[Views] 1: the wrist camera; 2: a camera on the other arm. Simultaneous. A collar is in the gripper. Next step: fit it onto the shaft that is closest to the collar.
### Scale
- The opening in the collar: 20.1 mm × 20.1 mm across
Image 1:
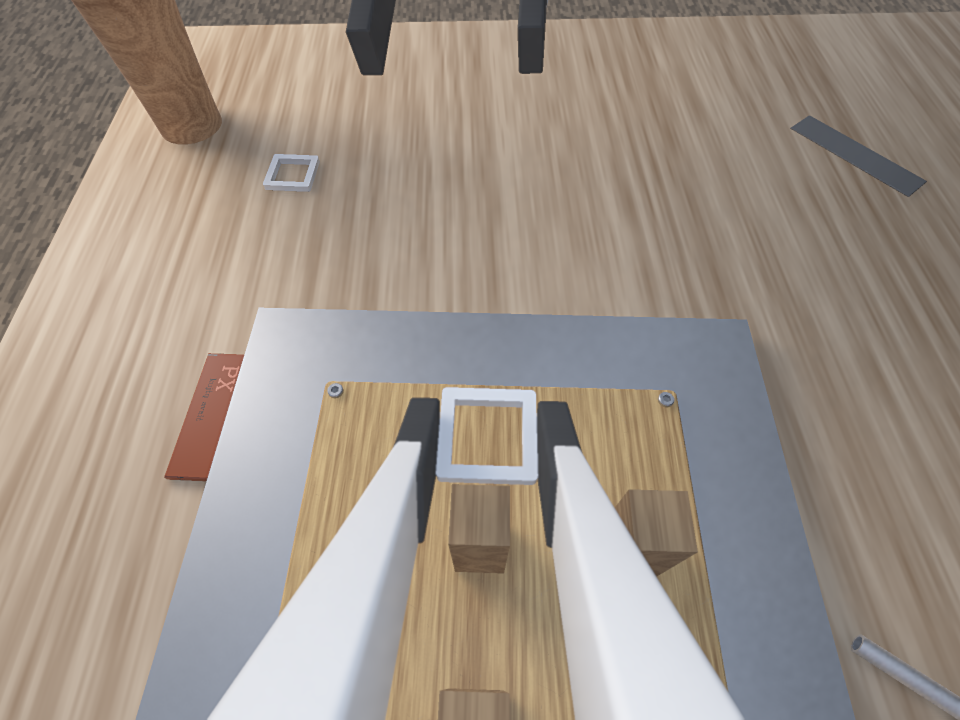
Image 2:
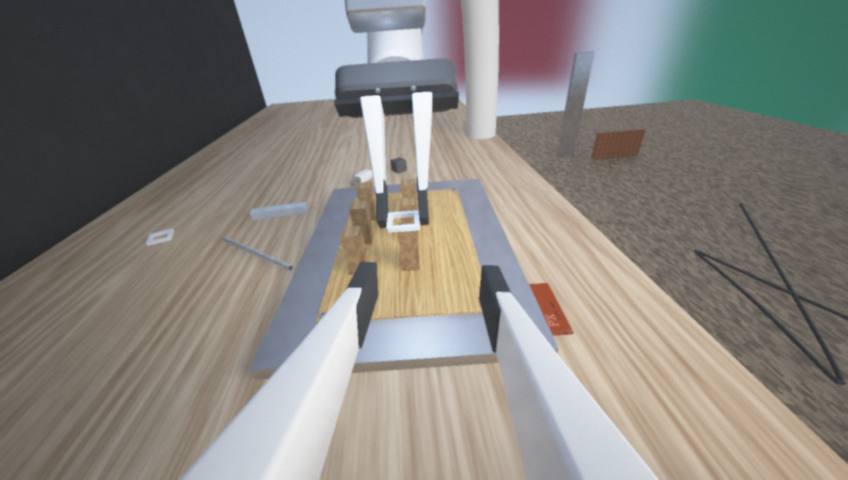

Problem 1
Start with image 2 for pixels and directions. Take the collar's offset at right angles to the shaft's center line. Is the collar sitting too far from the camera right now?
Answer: No

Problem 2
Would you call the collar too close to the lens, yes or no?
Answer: Yes

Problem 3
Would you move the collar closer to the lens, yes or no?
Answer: No

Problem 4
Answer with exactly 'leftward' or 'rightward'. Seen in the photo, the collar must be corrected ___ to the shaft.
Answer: rightward
